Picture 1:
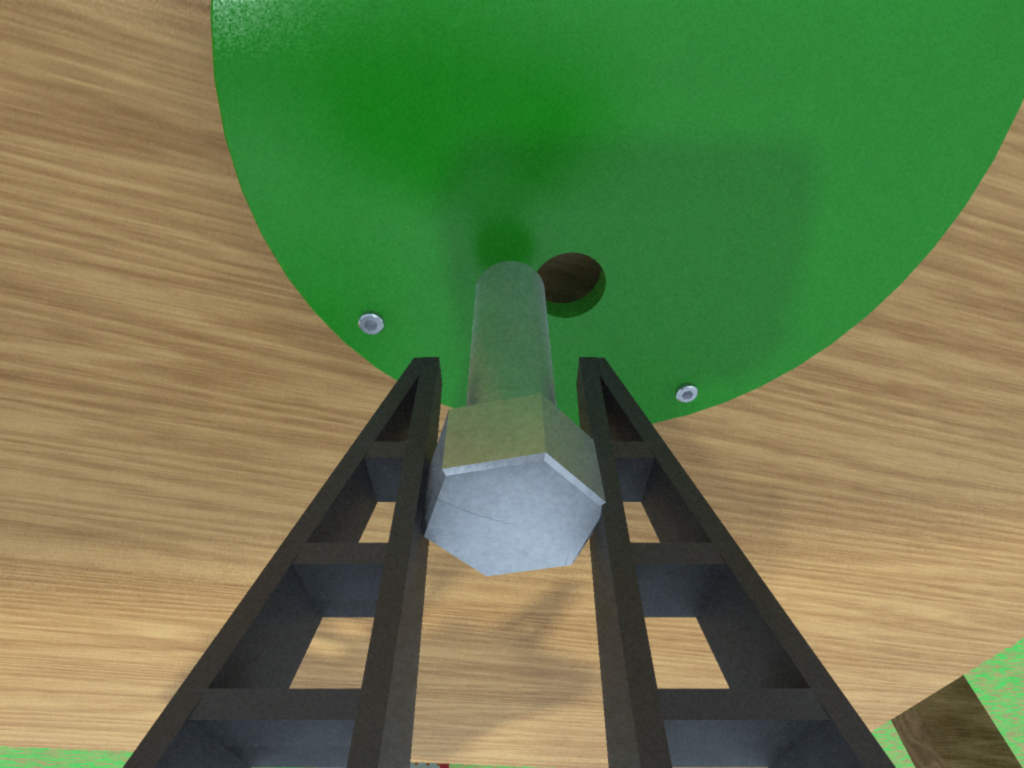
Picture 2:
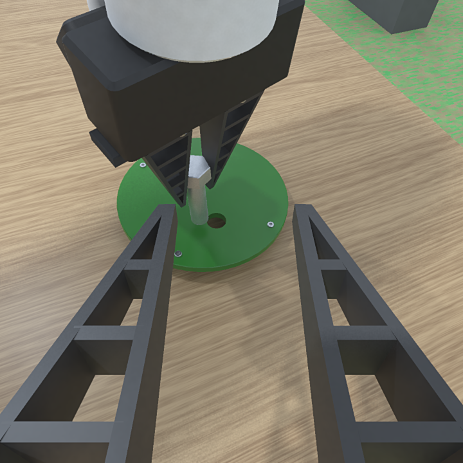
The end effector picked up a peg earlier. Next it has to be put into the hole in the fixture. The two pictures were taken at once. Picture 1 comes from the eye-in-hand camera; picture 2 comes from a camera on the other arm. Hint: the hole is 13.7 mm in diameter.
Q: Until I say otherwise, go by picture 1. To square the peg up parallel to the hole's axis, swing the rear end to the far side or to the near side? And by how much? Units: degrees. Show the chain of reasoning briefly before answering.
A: Tip at (510, 292)
30 mm back along its center line: (511, 406)
If it were straight, that would be at (524, 412)
The difference has a component of 8.3 px to the near side
At about 5.77 px/mm, that's 8.3 / 5.77 = 1.4 mm
Its rear end leans asin(1.4 / 30) = 3° that way, so its tip points to the far side
Answer: far side, 3°
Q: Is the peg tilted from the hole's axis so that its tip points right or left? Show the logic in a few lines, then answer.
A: Tip at (510, 292)
30 mm back along its center line: (511, 406)
If it were straight, that would be at (524, 412)
The difference has a component of 11.2 px left
At about 7.71 px/mm, that's 11.2 / 7.71 = 1.5 mm
Its rear end leans asin(1.5 / 30) = 3° that way, so its tip points right
Answer: right
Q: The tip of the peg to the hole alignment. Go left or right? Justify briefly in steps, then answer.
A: Tip at (510, 292), hole at (568, 286)
Gap along the axis ≈ 7.9 mm
Pushed straight in, it lands at (507, 269)
Its miss has a component of 57.0 px left
Scale that way ≈ 5.56 px/mm
Offset = 57.0 / 5.56 = 10.3 mm
Answer: right
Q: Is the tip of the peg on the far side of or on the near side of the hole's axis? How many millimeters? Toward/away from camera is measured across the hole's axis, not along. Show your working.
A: Picture 1: tip at (510, 292), hole at (568, 286)
Picture 2: tip at (199, 218), hole at (216, 220)
Let g be the gap along the axis, d the offset away from picture 1's camera, and s the offset to the right in picture 1
s ≈ -10.3 mm
In picture 1 it looks -1.7 mm out along the axis: 0.52 g + 0.85 d + 0.07 s = -1.7
In picture 2 it looks 1.3 mm out along the axis: 0.61 g - 0.49 d + 0.63 s = 1.3
Solving: g = 7.9 mm, d = -6.0 mm
Answer: near side, 6.0 mm
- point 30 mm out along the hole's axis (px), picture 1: (597, 392)
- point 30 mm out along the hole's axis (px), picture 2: (217, 191)
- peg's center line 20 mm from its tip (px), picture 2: (197, 198)
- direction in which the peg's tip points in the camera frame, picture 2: [0.01, 0.59, 0.81]
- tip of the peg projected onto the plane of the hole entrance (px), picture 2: (200, 225)
